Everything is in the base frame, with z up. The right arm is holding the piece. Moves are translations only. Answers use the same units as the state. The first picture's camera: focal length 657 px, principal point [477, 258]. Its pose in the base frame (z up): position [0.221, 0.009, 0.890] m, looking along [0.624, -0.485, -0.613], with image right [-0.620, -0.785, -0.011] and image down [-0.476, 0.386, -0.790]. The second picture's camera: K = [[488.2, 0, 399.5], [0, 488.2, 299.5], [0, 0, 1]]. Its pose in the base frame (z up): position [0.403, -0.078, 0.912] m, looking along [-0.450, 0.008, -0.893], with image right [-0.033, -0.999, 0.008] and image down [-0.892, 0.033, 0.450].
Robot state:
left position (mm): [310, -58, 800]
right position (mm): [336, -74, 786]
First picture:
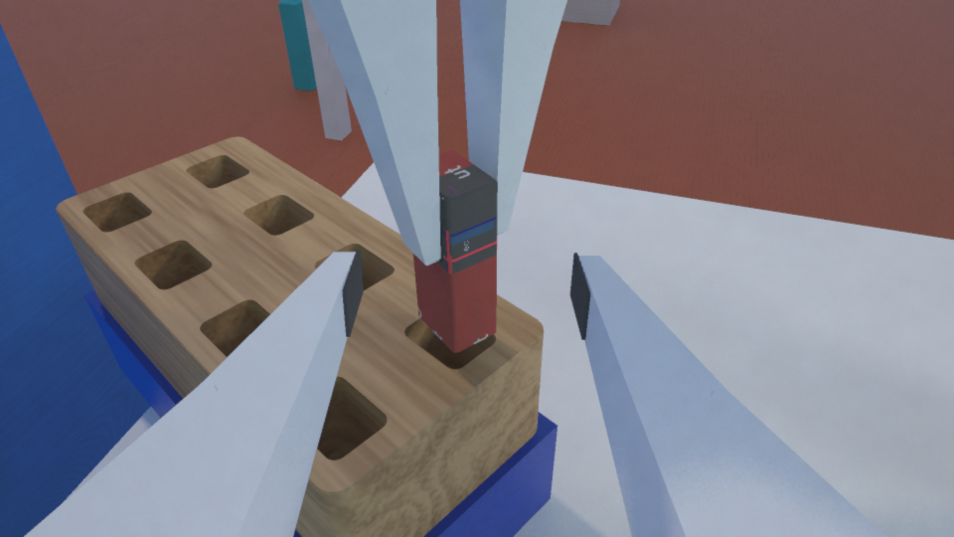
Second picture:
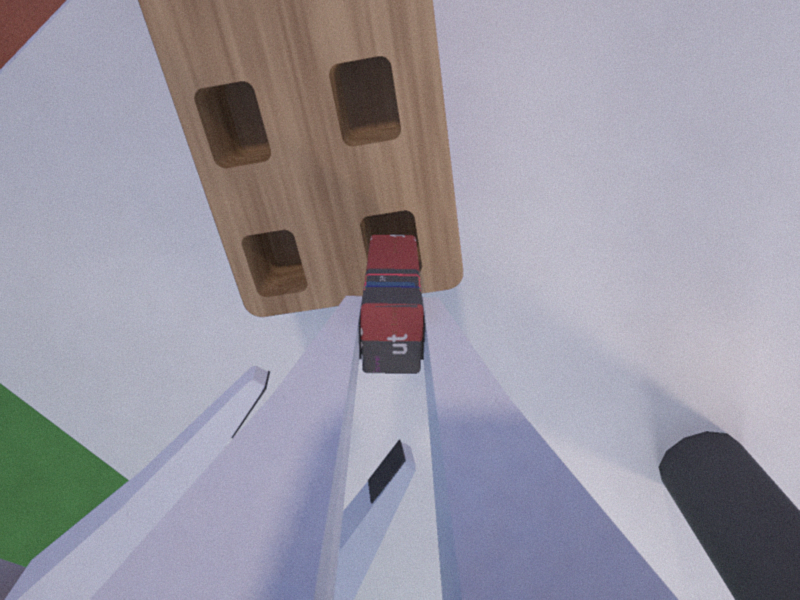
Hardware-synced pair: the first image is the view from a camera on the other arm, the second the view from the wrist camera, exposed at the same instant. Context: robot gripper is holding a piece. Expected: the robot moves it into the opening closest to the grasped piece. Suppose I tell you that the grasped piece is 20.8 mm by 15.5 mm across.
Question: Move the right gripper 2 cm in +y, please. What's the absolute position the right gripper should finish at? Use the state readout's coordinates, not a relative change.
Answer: [336, -54, 786]
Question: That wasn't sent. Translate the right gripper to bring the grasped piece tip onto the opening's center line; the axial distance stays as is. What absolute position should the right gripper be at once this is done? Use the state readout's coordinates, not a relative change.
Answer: [340, -74, 786]
